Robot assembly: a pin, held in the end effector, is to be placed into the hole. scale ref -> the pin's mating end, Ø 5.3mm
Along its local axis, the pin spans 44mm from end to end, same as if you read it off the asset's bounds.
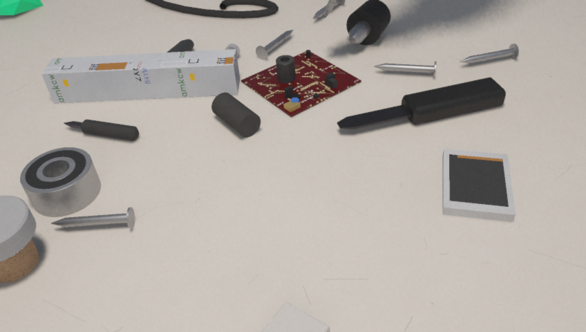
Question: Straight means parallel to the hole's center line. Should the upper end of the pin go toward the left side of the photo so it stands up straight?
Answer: Yes
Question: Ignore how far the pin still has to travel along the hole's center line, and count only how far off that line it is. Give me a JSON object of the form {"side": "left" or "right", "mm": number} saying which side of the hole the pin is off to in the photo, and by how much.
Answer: {"side": "right", "mm": 29.9}
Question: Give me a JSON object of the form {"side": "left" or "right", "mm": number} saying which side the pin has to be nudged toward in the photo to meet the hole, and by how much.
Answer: {"side": "left", "mm": 29.9}
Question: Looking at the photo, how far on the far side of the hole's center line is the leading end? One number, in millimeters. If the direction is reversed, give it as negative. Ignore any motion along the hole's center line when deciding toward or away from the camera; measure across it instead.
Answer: 17.7
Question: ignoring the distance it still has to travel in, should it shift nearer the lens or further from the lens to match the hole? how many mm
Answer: nearer the lens, 17.7 mm
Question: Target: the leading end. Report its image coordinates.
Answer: [324, 18]
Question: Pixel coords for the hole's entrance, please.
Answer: [284, 59]
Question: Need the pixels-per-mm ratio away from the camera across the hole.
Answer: 0.7
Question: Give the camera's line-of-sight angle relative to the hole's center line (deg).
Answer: 60°
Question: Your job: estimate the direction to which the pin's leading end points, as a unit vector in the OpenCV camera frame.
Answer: [-0.38, 0.71, 0.59]
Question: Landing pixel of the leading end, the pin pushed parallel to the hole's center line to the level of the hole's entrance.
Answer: [324, 45]
